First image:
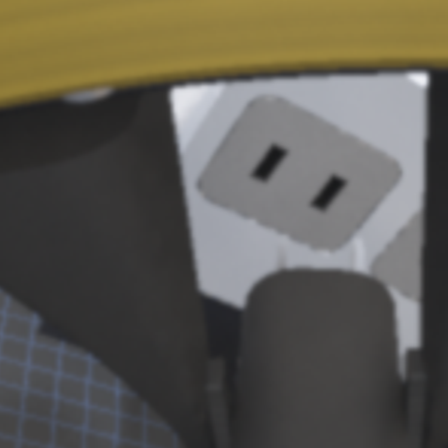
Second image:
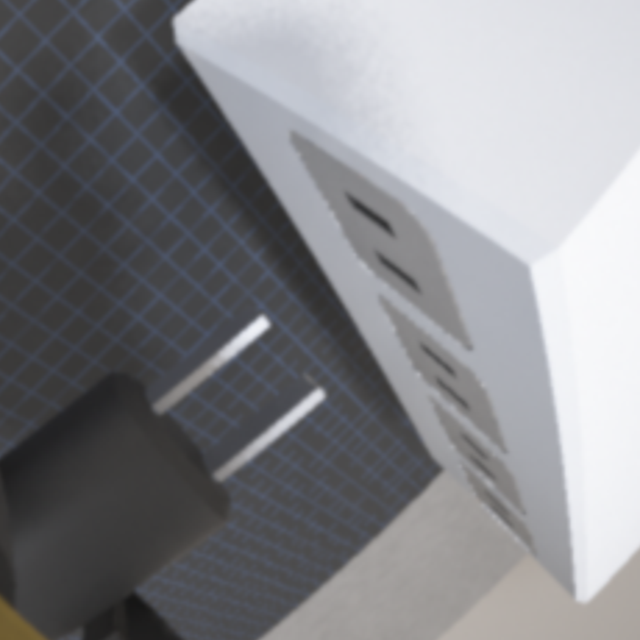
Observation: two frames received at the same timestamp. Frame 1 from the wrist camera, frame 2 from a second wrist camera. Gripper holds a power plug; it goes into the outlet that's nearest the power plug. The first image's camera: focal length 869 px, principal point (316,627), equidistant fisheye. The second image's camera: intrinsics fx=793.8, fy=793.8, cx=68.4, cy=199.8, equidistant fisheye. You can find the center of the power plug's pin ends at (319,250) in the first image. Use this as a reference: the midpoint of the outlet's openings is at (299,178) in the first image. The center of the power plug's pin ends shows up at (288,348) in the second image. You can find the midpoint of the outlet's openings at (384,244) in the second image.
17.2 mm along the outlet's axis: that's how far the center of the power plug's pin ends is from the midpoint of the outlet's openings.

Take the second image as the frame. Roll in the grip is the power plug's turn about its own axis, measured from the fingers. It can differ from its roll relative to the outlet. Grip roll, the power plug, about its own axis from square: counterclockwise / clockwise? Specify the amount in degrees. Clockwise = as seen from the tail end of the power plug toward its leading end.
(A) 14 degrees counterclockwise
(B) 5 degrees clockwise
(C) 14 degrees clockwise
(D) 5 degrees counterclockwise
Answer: B
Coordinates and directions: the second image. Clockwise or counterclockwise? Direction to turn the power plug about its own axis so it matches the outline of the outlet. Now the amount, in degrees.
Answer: Clockwise, 30 degrees
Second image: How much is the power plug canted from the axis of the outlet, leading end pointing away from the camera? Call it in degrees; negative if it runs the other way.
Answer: 1
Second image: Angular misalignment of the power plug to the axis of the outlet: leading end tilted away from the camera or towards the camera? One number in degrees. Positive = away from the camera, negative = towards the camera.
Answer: 1
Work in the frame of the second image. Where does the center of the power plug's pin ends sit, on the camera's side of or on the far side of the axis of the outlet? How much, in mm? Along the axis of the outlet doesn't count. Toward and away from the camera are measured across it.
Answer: Far side, 5.3 mm
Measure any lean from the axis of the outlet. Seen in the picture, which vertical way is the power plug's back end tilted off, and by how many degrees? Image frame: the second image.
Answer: Up, 3°
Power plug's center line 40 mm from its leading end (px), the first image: (318,416)
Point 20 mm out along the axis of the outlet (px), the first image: (302,238)
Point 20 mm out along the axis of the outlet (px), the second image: (267,356)
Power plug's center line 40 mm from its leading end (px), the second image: (47,537)
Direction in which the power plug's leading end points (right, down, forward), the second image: [0.77, -0.64, -0.02]
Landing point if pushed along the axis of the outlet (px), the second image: (384,257)
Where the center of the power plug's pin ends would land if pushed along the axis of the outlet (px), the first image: (315,198)
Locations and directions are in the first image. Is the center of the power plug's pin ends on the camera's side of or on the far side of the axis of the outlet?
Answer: Far side
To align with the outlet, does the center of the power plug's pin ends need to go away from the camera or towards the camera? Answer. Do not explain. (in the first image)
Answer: Towards
